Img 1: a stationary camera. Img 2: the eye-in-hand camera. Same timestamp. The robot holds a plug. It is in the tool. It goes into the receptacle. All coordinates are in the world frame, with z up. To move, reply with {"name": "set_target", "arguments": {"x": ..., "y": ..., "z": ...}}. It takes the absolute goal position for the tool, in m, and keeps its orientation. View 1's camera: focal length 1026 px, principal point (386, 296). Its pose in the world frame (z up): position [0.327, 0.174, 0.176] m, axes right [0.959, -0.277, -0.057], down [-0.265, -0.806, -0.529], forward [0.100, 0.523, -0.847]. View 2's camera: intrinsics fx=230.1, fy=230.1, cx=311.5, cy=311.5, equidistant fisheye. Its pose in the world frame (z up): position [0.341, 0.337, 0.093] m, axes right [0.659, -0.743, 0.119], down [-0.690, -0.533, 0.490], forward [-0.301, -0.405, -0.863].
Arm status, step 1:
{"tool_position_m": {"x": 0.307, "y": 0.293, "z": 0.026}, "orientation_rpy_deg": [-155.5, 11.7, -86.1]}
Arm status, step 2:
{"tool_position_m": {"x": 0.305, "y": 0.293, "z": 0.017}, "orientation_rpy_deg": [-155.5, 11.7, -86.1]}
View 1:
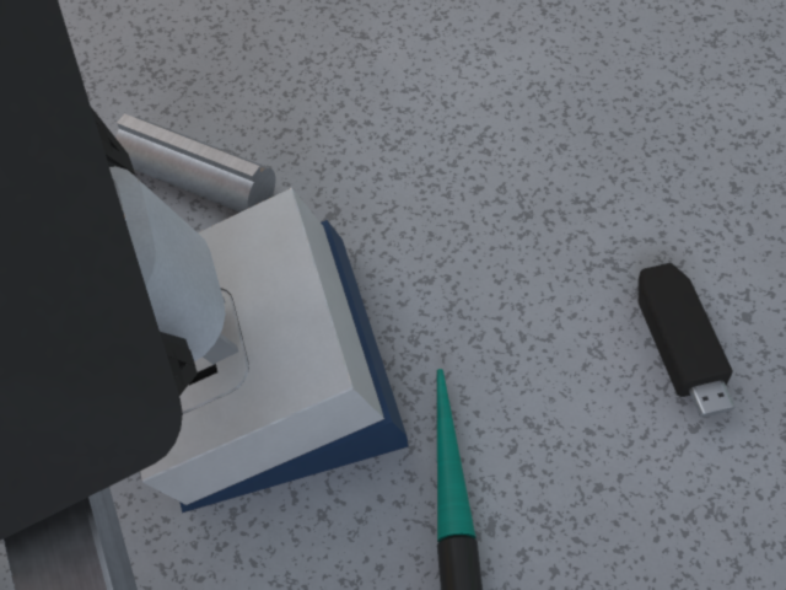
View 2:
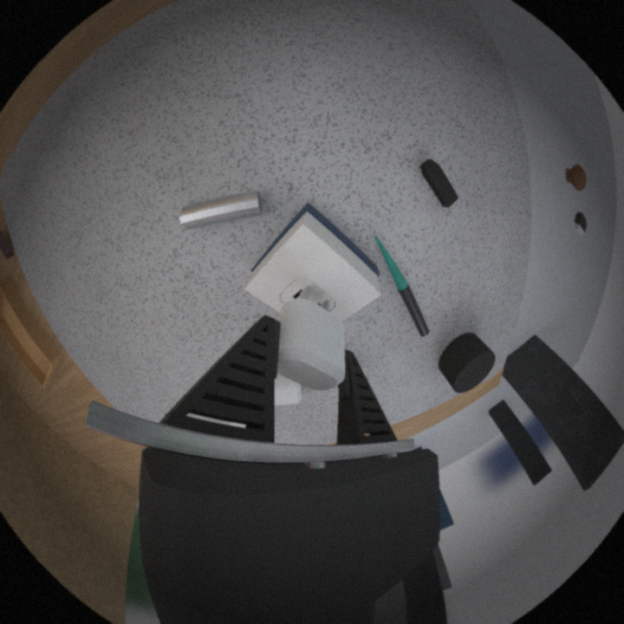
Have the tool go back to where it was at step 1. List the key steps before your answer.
Now at {"x": 0.305, "y": 0.293, "z": 0.017}
Move by {"x": 0.002, "y": 0.000, "z": 0.009}
x: 0.305 + 0.002 = 0.307
y: 0.293 + 0.000 = 0.293
z: 0.017 + 0.009 = 0.026
So: {"name": "set_target", "arguments": {"x": 0.307, "y": 0.293, "z": 0.026}}
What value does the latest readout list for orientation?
[-155.5, 11.7, -86.1]
